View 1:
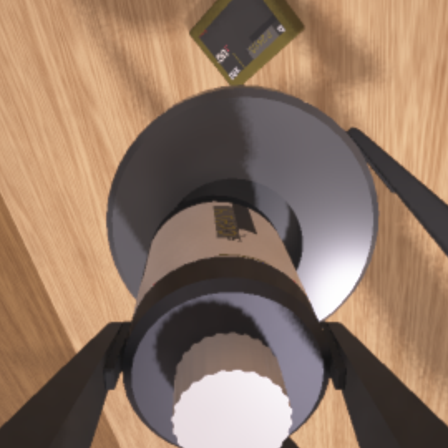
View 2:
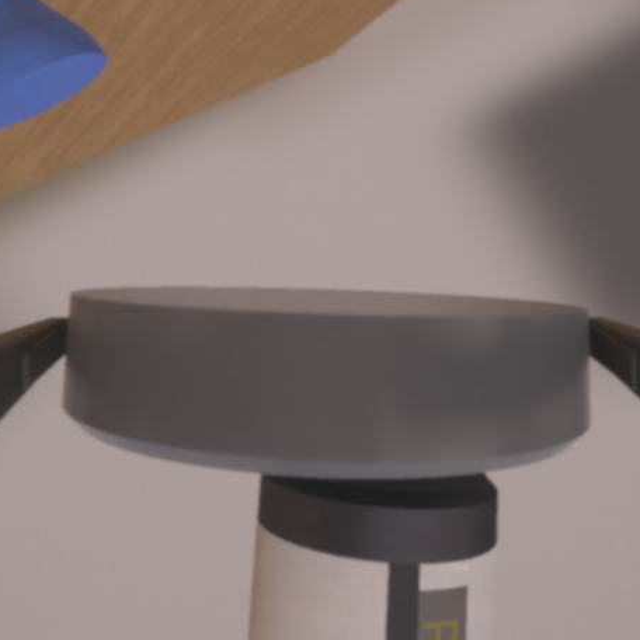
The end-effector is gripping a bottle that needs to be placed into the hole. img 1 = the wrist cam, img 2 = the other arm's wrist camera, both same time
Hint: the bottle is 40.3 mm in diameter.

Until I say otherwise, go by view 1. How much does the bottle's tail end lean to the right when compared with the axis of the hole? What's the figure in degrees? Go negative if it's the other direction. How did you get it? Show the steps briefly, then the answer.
Leading end at [216, 258]
50 mm back along its center line: [224, 343]
If it were straight, that would be at [212, 343]
The difference has a component of 12.4 px to the right
At about 4.71 px/mm, that's 12.4 / 4.71 = 2.6 mm
Its tail end leans asin(2.6 / 50) = 3° that way, so its leading end points to the left
Answer: 3
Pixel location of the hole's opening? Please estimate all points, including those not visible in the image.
[233, 247]
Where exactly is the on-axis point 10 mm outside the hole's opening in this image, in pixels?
[233, 259]
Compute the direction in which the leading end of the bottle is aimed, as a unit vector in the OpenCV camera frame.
[-0.05, -0.36, 0.93]
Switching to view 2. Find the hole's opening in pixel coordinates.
[356, 416]
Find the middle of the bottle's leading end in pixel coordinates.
[378, 464]
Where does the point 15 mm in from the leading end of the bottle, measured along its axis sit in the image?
[373, 558]
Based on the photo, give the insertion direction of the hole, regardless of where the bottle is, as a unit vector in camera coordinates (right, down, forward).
[0.03, -0.99, 0.16]
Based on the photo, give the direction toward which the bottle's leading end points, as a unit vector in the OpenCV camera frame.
[0.07, -0.98, 0.19]
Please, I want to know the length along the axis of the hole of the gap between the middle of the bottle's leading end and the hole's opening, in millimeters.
8.3
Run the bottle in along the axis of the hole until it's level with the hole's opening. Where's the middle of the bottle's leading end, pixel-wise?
[379, 413]
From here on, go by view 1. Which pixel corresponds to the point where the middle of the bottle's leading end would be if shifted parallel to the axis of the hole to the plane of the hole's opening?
[216, 248]
